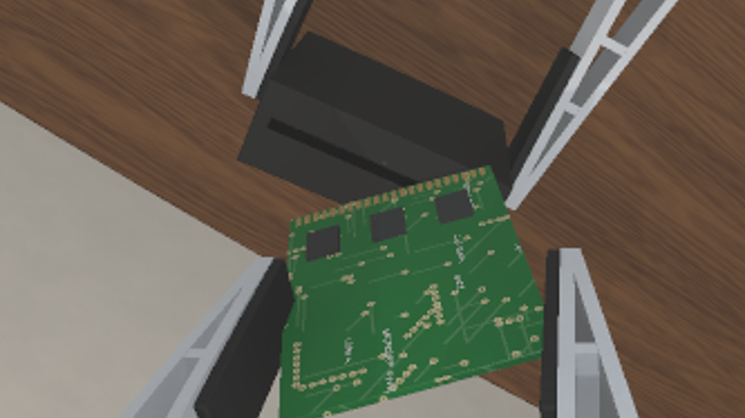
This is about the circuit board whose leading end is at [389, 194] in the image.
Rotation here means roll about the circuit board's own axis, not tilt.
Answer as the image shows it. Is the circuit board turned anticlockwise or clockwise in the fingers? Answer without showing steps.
anticlockwise

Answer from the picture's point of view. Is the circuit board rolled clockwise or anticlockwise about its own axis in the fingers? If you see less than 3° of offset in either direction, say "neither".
anticlockwise

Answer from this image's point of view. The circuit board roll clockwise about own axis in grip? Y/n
no

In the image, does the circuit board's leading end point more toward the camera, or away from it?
away
